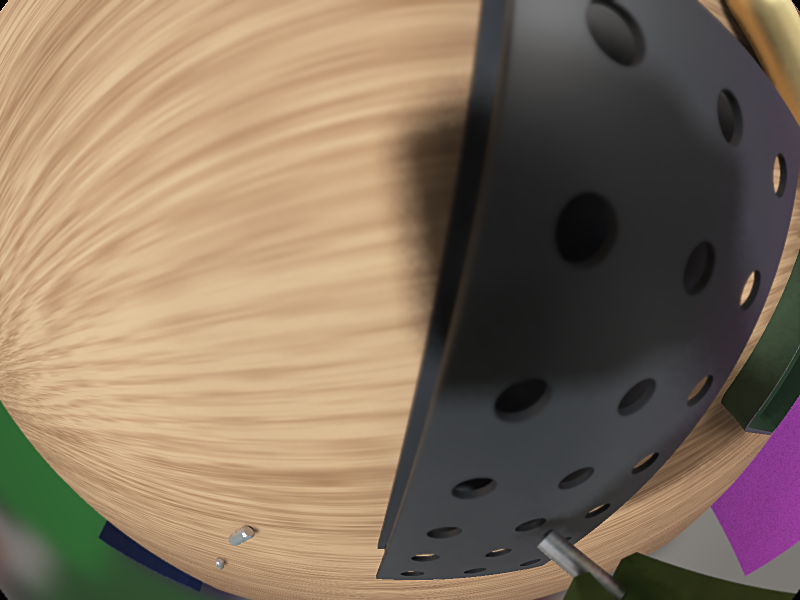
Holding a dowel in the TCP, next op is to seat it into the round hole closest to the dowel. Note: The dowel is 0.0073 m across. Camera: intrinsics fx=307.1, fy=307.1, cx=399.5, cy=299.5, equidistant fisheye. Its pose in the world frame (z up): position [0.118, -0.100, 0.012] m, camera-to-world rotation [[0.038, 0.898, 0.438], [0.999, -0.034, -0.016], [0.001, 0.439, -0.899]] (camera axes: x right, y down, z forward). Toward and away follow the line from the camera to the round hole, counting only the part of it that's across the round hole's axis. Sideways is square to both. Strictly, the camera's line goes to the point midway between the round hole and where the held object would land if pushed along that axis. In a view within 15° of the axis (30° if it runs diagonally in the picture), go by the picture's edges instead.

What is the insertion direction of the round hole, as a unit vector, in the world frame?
[0.00, 0.00, -1.00]

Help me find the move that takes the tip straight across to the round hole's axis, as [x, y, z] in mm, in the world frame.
[0.4, -2.7, 0.0]

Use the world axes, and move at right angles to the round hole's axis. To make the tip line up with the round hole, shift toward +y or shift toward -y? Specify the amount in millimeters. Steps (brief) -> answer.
Move to the right ≈ -2.6 mm, along [-0.37, 0.93, 0.00]
Move away from the viewer ≈ -0.6 mm, along [0.93, 0.37, 0.00]
y: -2.6 × 0.93 + -0.6 × 0.37 = -2.6 mm
=> -y, 2.6 mm

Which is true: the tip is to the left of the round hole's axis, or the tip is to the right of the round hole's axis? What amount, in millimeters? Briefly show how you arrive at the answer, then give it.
Tip at [542, 535], round hole at [530, 525]
Gap along the axis ≈ 4.6 mm
Pushed straight in, it lands at [539, 522]
Its miss has a component of 8.8 px to the right
Scale that way ≈ 3.33 px/mm
Offset = 8.8 / 3.33 = 2.6 mm
=> right, 2.6 mm

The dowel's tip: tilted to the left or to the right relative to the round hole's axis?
left

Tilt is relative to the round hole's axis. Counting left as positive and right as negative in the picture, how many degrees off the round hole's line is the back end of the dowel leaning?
-29°

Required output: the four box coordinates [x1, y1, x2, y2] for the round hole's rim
[515, 518, 546, 531]

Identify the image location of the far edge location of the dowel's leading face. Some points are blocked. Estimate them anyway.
[542, 536]

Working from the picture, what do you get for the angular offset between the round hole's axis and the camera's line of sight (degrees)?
72°

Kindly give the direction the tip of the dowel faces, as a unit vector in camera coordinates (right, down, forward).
[-0.54, -0.37, 0.76]

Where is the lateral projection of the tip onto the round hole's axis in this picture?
[534, 538]
